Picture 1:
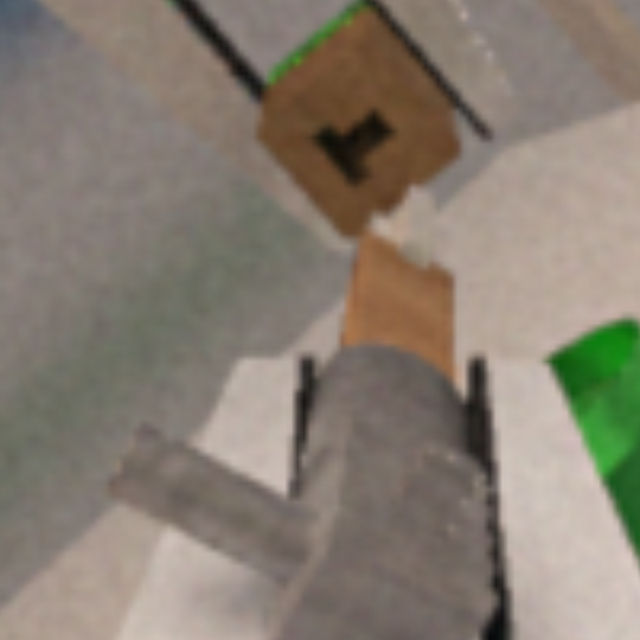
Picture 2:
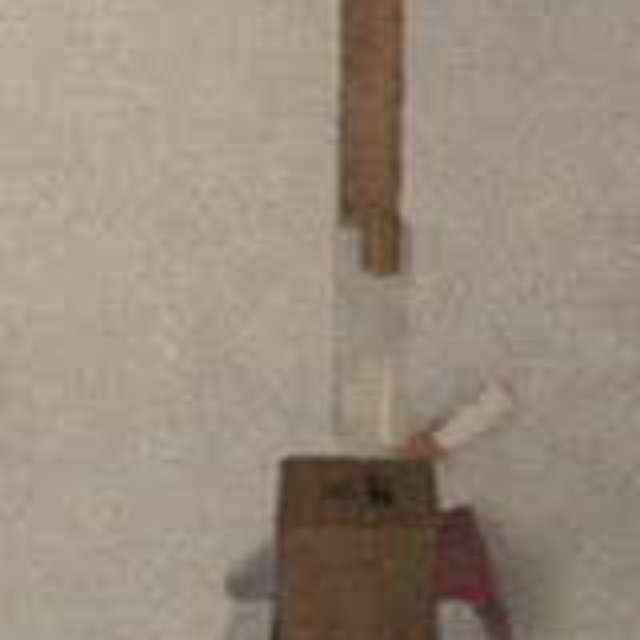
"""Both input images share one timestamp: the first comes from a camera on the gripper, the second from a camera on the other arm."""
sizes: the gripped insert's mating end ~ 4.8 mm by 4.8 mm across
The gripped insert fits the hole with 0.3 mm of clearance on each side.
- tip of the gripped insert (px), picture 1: [408, 217]
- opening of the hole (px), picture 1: [358, 142]
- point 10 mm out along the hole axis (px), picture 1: [357, 174]
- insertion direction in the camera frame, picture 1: [0.03, -0.29, 0.96]
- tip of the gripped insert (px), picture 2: [365, 437]
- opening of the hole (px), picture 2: [357, 490]
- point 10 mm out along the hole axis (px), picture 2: [359, 361]
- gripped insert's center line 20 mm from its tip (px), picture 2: [369, 188]
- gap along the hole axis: 1.2 mm
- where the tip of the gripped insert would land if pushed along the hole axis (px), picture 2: [364, 452]
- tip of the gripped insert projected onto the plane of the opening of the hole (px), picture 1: [408, 213]
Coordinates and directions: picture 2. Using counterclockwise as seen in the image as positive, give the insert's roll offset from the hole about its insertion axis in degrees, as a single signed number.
22.5
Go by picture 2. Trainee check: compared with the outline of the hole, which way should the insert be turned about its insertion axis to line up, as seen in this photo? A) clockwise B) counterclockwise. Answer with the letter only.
A
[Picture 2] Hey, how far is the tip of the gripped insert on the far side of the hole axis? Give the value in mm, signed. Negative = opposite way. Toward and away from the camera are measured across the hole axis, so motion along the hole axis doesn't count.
6.8
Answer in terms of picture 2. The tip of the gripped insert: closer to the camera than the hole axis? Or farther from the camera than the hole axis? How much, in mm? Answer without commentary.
6.8 mm farther
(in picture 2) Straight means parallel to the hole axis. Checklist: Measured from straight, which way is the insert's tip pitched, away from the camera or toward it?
The tip is pitched 3.1° away from the camera.
